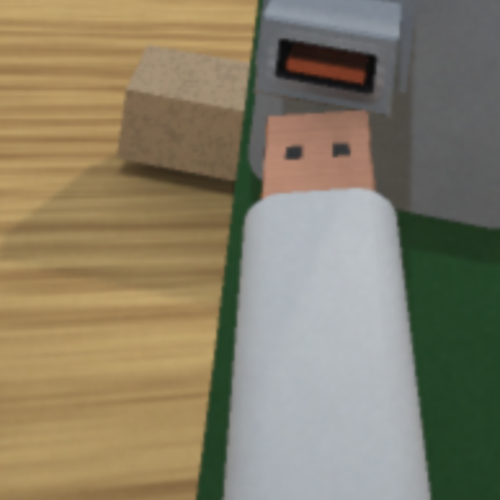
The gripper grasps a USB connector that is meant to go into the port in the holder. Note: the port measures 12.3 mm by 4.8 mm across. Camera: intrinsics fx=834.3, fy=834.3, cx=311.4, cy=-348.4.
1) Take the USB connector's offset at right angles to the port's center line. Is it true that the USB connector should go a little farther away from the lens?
No
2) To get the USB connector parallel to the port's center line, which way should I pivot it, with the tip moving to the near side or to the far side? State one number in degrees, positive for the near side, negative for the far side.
-17
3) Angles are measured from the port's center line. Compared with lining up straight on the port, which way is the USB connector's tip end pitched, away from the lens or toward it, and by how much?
Toward the lens, 17°
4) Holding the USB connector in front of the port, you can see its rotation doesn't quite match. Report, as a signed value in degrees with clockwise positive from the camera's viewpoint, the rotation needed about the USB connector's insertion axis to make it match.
+10 degrees
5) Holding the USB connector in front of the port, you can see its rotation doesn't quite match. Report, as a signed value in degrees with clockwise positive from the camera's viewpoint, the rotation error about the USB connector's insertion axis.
-10 degrees
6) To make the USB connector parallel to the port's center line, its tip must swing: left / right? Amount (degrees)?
right, 12°
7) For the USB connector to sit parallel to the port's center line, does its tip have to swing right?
yes
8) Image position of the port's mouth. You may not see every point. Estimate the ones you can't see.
(325, 66)
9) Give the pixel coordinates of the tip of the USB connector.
(318, 127)
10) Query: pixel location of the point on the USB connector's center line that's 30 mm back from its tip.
(324, 411)
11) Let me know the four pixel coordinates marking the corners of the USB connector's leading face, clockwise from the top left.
(266, 115), (367, 108), (369, 139), (269, 146)
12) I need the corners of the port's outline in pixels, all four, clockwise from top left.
(279, 37), (377, 54), (373, 95), (274, 77)
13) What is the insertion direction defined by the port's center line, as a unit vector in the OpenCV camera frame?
[0.12, 0.09, 0.99]
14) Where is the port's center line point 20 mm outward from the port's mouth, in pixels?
(304, 145)
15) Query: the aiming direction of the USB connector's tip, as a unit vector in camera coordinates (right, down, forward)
[-0.01, -0.24, 0.97]
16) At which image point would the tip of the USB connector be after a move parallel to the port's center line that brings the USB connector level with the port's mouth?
(321, 115)
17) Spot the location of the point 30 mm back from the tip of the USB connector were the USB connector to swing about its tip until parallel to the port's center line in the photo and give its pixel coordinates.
(277, 296)
